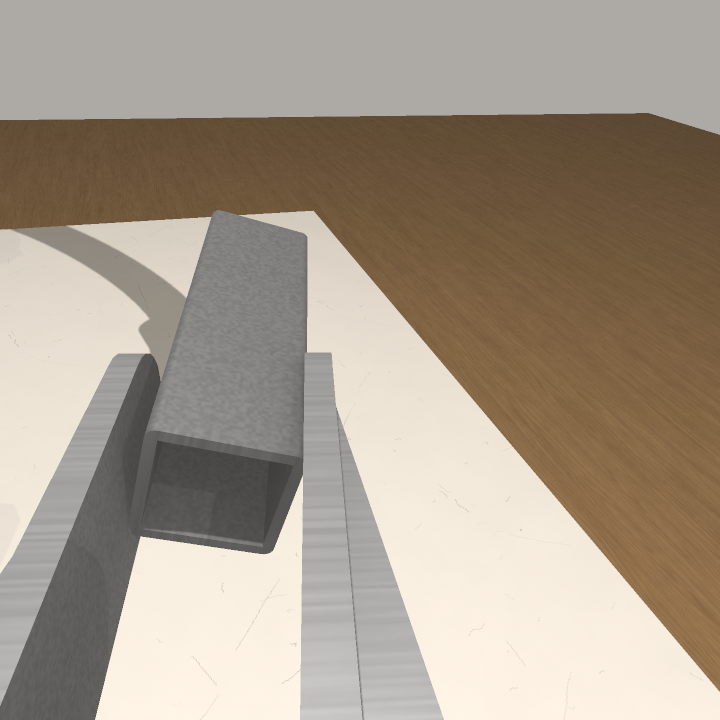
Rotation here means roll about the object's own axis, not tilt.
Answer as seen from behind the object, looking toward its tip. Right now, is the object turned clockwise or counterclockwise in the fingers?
clockwise
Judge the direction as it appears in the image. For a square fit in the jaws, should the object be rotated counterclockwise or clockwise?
counterclockwise
